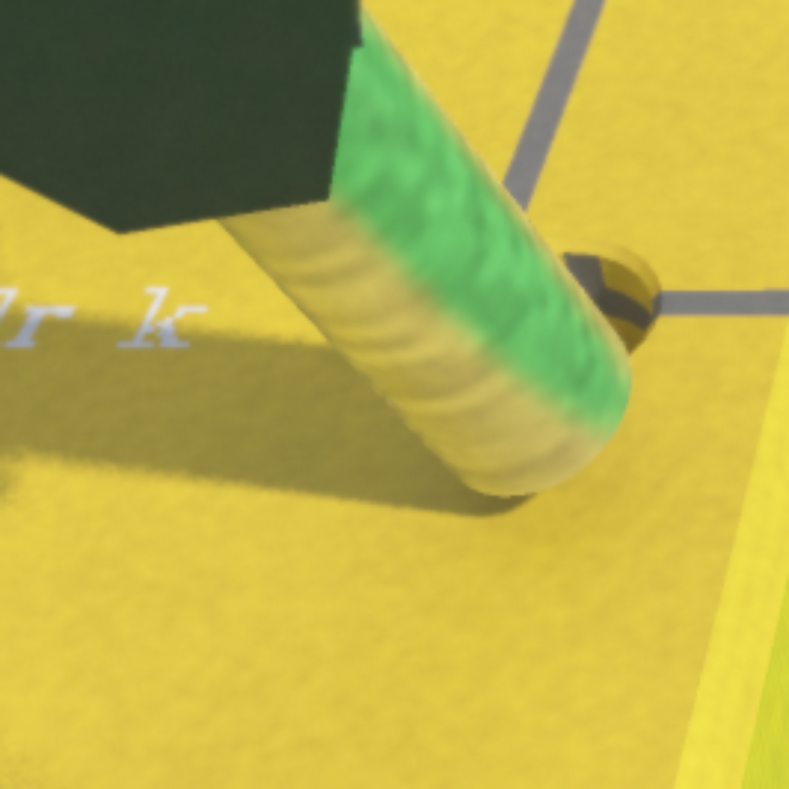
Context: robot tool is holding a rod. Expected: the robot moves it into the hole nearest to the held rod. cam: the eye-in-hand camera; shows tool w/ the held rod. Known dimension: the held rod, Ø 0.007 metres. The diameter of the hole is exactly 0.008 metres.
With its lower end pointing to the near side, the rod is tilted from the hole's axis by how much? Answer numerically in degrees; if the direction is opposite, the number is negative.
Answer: -13

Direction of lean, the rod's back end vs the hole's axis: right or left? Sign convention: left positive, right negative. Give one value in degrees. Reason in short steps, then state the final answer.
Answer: Lower end at (542, 412)
10 mm back along its center line: (400, 244)
If it were straight, that would be at (477, 165)
The difference has a component of 93.7 px left
At about 33.68 px/mm, that's 93.7 / 33.68 = 2.8 mm
Its back end leans asin(2.8 / 10) = 16° that way, so its lower end points right
So: +16

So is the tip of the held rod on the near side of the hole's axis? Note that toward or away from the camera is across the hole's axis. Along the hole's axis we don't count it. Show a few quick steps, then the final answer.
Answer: Lower end at (542, 412), hole at (539, 313)
Gap along the axis ≈ 2.2 mm
Pushed straight in, it lands at (555, 462)
Its miss has a component of 148.1 px to the near side
Scale that way ≈ 18.59 px/mm
Offset = 148.1 / 18.59 = 8.0 mm
So: Yes

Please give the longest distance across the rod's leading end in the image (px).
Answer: 167

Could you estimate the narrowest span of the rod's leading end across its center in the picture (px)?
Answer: 127

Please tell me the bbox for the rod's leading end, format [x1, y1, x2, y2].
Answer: [467, 340, 619, 486]

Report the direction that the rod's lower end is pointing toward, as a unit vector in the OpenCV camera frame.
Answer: [0.38, 0.52, 0.77]
